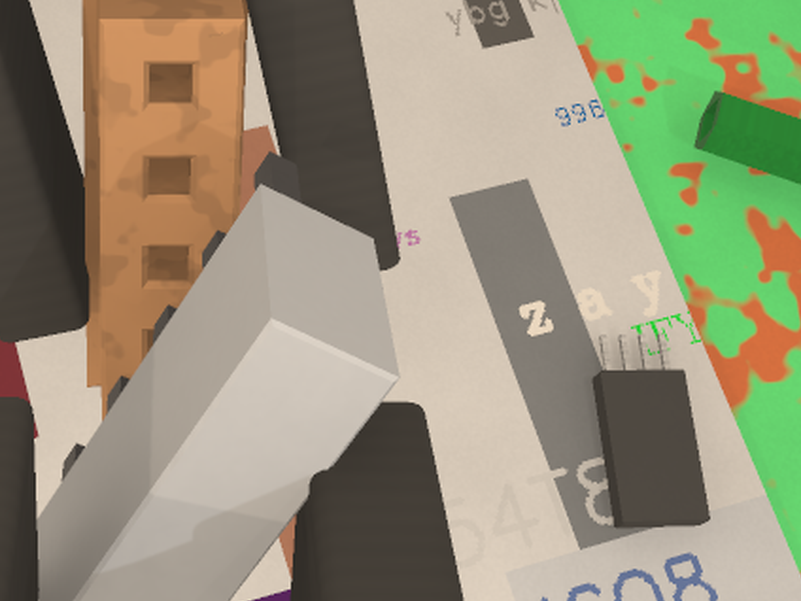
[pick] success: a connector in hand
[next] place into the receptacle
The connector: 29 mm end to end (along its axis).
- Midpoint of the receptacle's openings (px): (168, 267)
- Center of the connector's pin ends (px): (174, 321)
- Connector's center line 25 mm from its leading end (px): (171, 538)
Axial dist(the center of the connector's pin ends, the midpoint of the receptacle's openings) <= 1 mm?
Yes
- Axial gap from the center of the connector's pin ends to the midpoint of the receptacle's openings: 0.5 mm
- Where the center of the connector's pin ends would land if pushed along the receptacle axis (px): (173, 317)
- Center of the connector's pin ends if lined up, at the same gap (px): (168, 270)
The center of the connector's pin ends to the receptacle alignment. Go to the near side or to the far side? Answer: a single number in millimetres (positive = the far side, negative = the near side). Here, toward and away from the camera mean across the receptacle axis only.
-4.8
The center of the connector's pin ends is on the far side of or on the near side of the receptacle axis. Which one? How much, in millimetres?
Far side, 4.8 mm
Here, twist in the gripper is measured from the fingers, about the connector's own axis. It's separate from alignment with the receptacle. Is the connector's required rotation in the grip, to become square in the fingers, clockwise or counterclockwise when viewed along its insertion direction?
Counterclockwise
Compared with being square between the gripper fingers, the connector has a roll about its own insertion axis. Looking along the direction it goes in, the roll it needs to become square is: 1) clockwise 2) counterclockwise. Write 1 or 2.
2
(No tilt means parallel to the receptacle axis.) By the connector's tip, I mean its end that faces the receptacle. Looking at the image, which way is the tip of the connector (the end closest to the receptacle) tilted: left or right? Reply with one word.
right
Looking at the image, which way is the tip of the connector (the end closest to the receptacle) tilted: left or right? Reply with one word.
right
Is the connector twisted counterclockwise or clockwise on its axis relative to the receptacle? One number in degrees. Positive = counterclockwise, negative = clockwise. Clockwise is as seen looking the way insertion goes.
-27.9
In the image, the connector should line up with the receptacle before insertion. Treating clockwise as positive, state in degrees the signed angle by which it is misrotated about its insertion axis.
+27.9°
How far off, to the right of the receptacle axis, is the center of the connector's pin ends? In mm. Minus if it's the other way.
0.2
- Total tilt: 2.4 deg
